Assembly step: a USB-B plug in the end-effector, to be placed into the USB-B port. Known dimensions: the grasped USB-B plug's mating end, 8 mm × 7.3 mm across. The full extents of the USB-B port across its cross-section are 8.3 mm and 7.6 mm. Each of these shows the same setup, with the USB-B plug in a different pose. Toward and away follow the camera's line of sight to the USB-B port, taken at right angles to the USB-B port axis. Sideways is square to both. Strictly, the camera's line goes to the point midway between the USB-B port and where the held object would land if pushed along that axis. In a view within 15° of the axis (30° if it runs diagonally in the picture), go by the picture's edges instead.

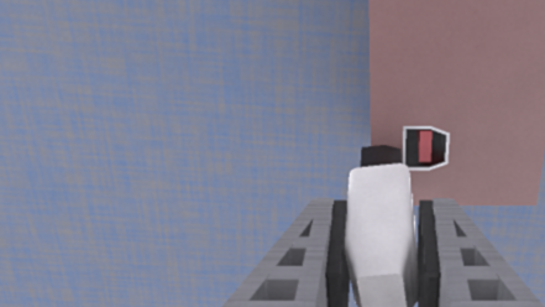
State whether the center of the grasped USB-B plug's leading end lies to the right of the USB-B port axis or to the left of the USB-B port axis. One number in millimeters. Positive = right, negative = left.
-8.2

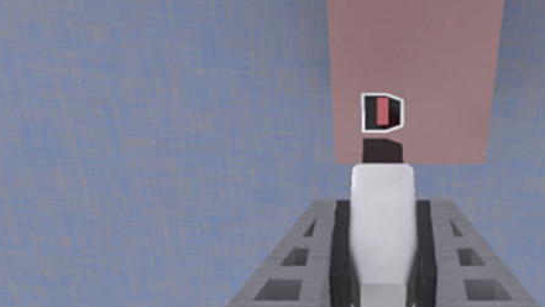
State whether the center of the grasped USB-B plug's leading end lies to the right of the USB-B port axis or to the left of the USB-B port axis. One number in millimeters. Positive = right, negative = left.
0.0

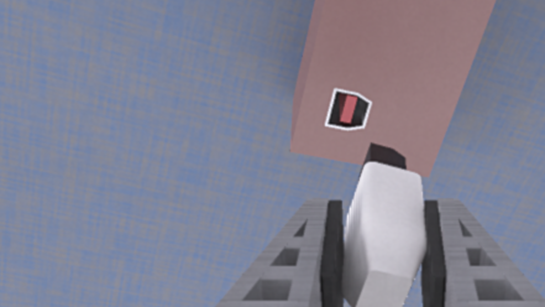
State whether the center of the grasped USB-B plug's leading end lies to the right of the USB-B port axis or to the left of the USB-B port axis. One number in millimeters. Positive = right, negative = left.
5.5

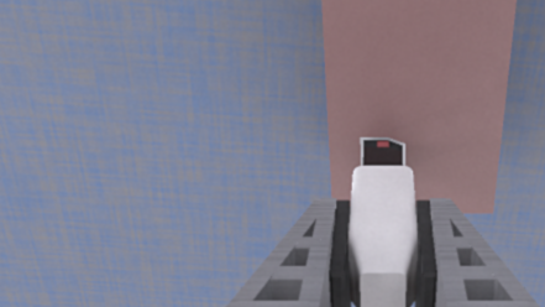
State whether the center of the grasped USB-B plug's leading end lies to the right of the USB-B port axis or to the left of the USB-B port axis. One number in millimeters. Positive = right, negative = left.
0.0

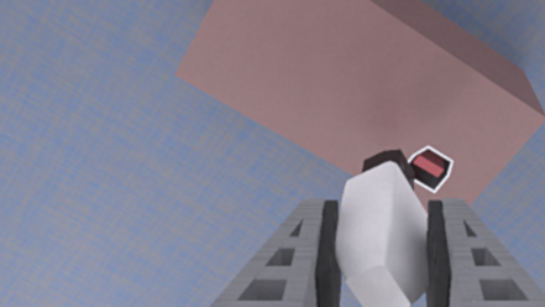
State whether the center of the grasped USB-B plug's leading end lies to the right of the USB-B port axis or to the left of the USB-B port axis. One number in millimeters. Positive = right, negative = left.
-7.5

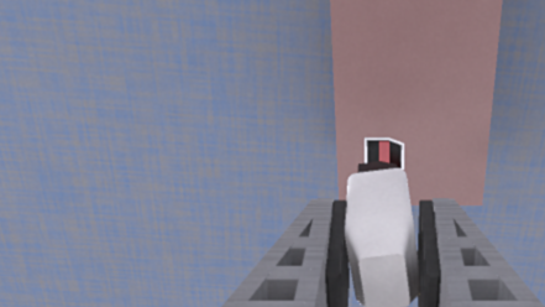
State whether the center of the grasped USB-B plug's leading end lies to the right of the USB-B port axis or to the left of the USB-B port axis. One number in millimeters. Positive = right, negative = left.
-0.9

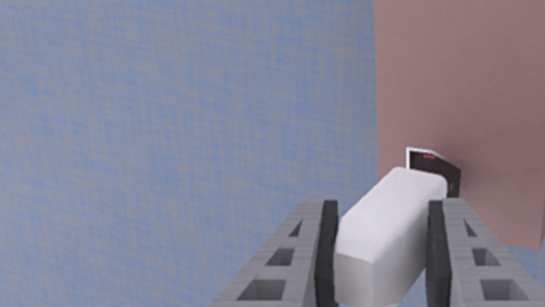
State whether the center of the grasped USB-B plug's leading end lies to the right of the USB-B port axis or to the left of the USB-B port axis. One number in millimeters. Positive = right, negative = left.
3.0

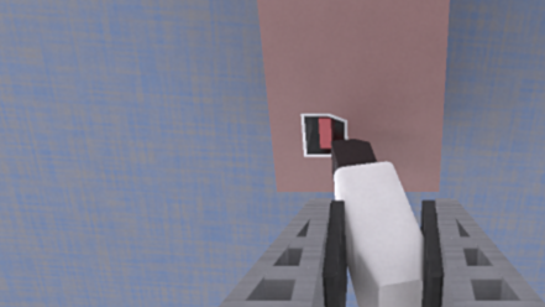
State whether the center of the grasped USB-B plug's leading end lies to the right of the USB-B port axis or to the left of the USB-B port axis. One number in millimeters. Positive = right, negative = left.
5.2
